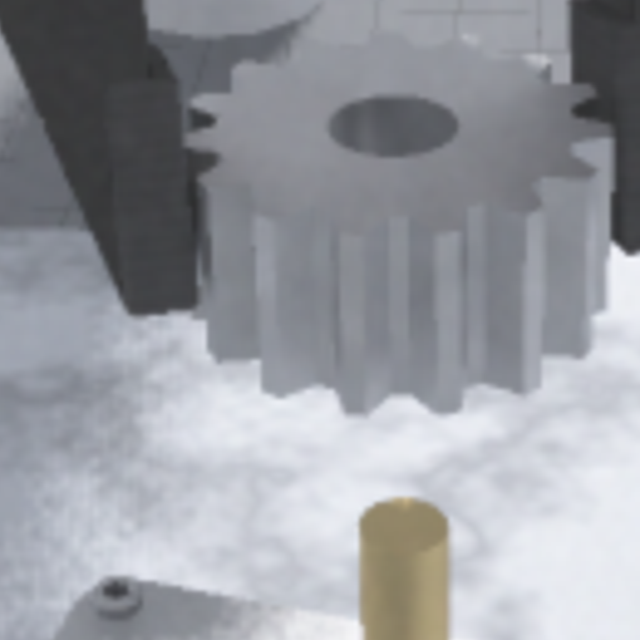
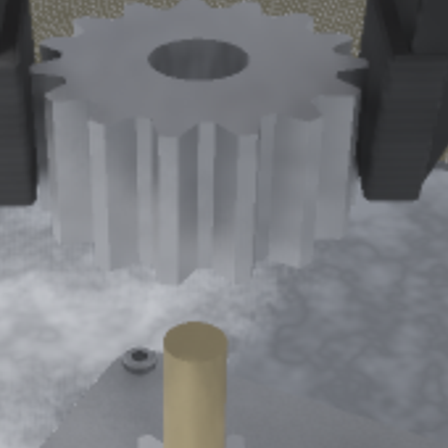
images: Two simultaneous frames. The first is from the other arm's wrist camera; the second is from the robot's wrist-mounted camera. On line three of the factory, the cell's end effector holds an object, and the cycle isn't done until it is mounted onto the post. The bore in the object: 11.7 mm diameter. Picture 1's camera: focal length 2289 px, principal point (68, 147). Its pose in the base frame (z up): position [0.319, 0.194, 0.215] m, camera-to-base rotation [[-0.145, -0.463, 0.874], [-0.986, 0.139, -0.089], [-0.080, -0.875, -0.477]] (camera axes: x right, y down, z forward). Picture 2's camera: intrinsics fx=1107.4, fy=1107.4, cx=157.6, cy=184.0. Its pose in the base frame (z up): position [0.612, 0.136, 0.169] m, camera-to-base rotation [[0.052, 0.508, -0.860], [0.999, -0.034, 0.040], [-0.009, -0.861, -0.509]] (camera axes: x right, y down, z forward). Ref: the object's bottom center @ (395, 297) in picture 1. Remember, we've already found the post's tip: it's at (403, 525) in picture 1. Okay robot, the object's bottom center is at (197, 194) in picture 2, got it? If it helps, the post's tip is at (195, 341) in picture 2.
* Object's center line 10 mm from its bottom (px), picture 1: (394, 205)
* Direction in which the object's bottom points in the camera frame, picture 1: [0.08, 0.88, 0.48]
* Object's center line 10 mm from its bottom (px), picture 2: (197, 122)
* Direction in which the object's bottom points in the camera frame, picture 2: [0.01, 0.86, 0.51]
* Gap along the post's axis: 25 mm
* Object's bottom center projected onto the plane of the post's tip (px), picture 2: (195, 352)
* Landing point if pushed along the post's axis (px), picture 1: (398, 510)
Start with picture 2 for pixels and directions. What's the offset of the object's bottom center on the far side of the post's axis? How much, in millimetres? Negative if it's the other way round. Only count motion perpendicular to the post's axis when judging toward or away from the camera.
-2
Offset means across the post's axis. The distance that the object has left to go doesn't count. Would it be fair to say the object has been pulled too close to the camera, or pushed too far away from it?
pulled
